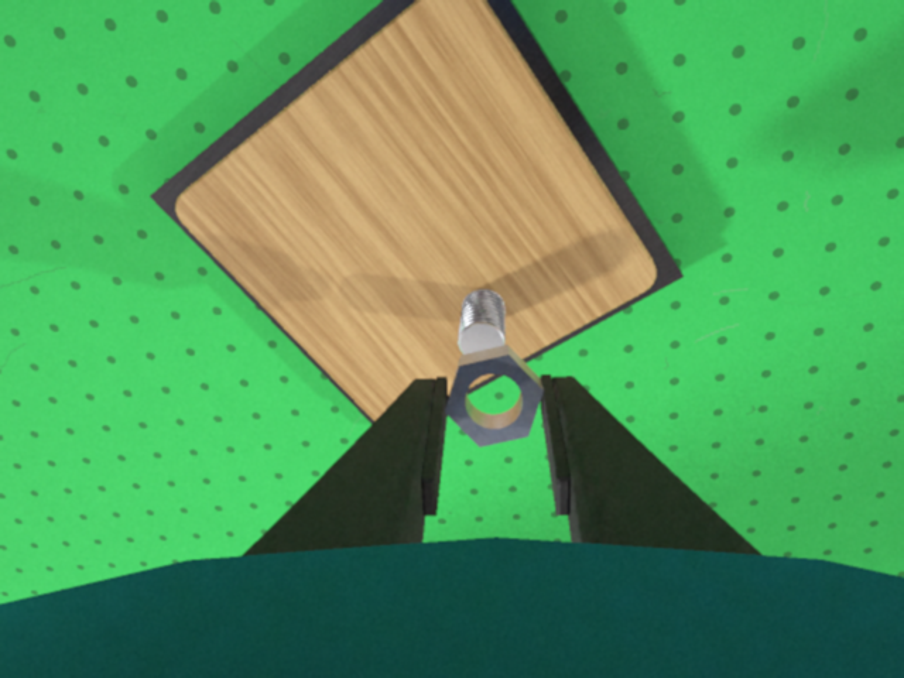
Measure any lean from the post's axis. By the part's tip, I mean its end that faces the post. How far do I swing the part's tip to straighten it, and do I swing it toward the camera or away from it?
20°, toward the camera
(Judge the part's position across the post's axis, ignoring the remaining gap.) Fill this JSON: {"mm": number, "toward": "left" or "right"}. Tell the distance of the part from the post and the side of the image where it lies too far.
{"mm": 2.2, "toward": "right"}
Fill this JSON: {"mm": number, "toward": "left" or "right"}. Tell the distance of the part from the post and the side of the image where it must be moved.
{"mm": 2.2, "toward": "left"}
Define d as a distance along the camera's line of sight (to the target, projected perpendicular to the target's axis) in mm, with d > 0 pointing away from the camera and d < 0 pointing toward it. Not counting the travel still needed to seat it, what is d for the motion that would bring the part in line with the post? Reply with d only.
-1.6
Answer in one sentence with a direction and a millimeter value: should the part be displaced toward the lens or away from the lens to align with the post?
It should be displaced 1.6 mm toward the lens.
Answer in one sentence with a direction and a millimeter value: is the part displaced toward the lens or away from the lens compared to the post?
It is displaced 1.6 mm away from the lens.
